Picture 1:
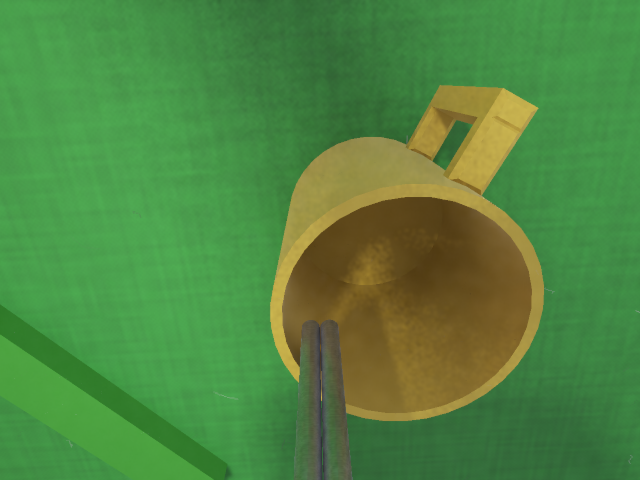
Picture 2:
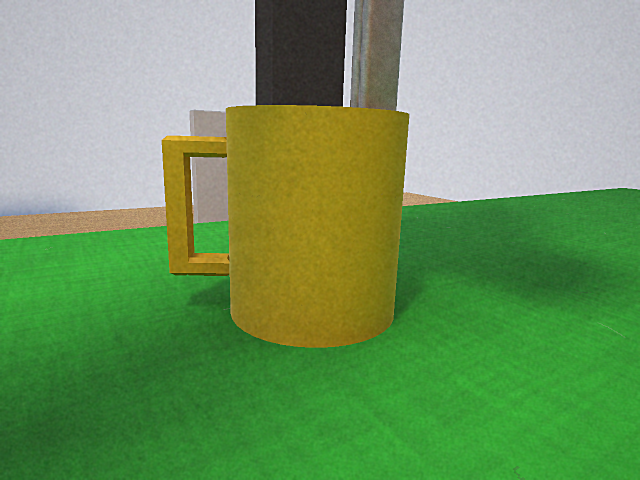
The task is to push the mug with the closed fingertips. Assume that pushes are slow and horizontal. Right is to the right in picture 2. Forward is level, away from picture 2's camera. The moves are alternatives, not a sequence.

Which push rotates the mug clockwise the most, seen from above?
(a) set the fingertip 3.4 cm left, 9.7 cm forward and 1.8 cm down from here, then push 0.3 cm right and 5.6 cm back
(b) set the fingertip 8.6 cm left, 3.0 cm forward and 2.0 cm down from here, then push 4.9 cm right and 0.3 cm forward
(b)

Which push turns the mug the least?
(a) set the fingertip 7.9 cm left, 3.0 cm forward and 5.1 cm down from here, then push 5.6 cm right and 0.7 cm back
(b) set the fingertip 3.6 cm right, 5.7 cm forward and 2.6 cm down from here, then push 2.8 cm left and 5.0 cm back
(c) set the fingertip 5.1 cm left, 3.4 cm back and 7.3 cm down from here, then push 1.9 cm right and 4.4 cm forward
(c)

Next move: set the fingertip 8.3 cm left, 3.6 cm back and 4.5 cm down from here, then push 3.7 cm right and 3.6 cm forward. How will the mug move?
It slides along with almost no turn.
